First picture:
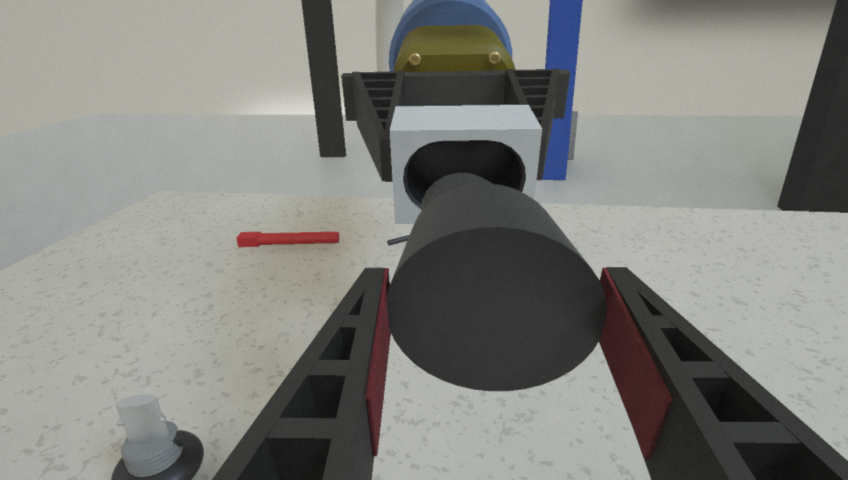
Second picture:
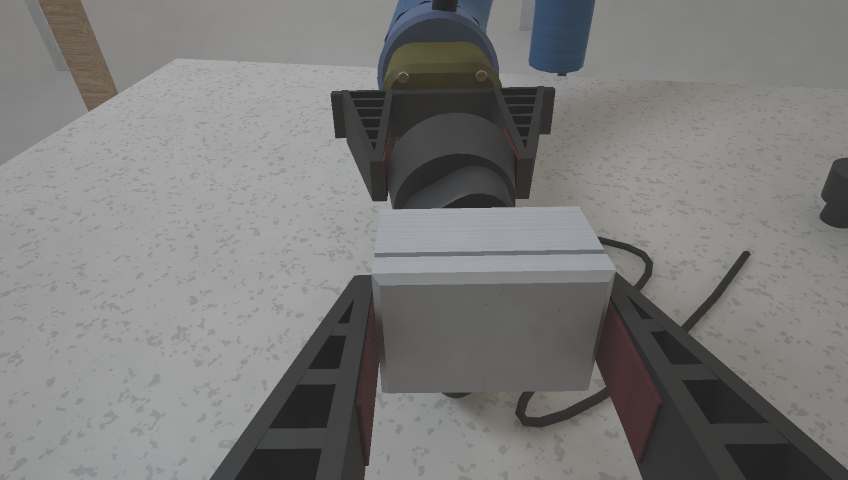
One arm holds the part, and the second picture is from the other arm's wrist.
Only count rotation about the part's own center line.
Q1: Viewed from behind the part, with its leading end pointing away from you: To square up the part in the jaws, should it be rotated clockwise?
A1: no
